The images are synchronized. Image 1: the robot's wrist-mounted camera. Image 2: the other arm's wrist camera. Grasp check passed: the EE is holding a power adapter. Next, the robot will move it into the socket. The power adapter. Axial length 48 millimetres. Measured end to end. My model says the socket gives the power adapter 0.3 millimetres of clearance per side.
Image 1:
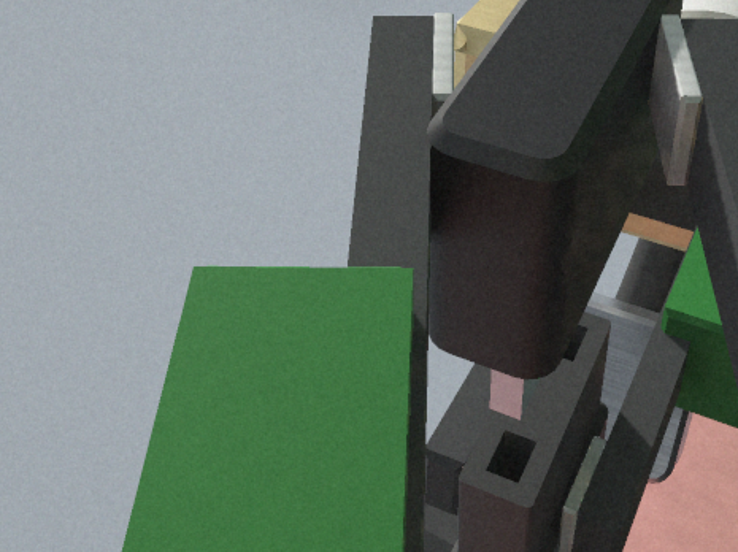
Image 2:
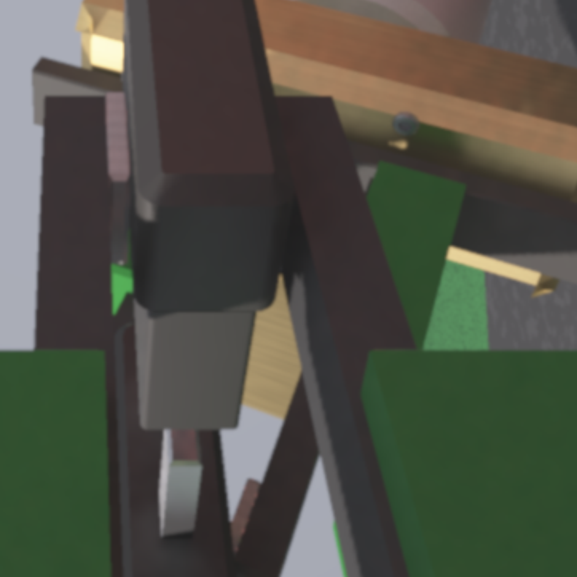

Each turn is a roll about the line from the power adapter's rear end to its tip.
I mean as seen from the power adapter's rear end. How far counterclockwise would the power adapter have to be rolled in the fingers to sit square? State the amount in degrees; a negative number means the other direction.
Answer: 24
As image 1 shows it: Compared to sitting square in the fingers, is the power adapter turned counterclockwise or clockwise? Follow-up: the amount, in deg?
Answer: Clockwise, 24 deg
